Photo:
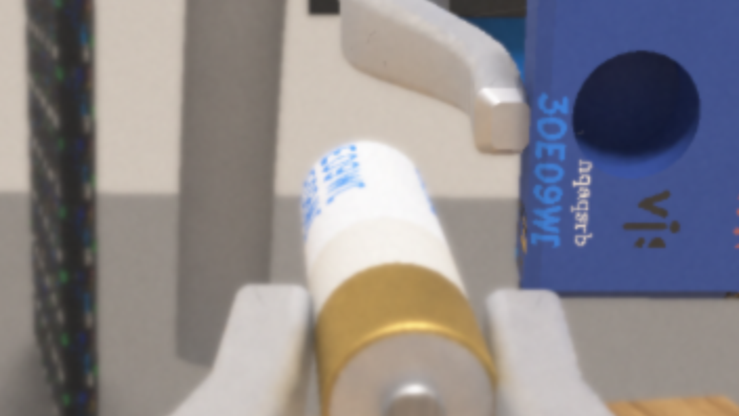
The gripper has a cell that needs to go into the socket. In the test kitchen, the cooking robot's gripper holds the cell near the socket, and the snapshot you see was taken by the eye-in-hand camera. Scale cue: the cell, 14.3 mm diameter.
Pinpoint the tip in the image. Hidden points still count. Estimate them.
(363, 203)
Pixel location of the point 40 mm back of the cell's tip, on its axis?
(399, 354)
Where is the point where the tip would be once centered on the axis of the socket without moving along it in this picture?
(657, 149)
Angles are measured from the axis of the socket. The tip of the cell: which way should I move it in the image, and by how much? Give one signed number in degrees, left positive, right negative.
-5.9°
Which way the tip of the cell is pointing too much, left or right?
It points too much to the left.
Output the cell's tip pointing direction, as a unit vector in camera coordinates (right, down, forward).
[-0.13, -0.47, 0.87]
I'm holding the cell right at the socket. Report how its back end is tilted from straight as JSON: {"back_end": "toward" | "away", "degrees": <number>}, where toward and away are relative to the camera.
{"back_end": "away", "degrees": 1.6}
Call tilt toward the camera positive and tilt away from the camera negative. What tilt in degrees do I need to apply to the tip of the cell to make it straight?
-1.6°
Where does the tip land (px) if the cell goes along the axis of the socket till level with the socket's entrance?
(367, 165)
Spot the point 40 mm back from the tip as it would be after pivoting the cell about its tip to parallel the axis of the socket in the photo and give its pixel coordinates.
(348, 355)
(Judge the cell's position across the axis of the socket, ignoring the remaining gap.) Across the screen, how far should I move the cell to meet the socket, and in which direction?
33 mm to the right
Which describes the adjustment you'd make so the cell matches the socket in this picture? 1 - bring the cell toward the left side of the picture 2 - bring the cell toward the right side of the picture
2
